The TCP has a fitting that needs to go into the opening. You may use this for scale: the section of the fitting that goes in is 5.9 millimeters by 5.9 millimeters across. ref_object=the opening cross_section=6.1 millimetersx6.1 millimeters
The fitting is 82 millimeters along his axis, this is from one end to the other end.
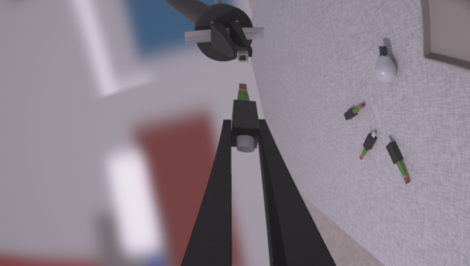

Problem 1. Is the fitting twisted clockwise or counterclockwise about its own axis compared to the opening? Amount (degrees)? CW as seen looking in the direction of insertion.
Unclear from this view: somewhere between 22.0° clockwise and 17.0° counterclockwise. I'd look again from closer, or from another side.
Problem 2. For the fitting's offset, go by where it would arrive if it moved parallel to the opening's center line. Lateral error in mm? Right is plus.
-2.8 mm
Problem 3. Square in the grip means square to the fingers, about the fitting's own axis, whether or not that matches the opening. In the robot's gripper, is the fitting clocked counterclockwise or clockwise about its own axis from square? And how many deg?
Can't tell exactly from this view: probably between 27.0° clockwise and 12.0° counterclockwise. I'd look again from closer, or from another side.
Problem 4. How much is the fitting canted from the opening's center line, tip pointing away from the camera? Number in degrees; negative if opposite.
1.0
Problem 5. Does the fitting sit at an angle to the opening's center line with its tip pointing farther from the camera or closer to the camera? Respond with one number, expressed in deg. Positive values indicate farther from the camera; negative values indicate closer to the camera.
1.0
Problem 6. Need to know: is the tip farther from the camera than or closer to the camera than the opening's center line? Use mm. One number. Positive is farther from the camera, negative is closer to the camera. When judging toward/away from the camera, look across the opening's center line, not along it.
15.1
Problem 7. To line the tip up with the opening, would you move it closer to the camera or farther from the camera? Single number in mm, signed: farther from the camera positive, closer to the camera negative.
-15.1
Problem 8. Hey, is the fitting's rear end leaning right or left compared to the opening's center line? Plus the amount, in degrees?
0.6° left
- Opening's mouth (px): [242, 58]
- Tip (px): [242, 86]
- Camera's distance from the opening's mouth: 21.5 cm
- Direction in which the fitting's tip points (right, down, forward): [0.01, -0.57, 0.82]
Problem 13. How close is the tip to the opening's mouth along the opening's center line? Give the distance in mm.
Can't tell exactly at this size: about 14 to 37 mm. A closer look would help.
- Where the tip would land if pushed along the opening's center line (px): [241, 74]
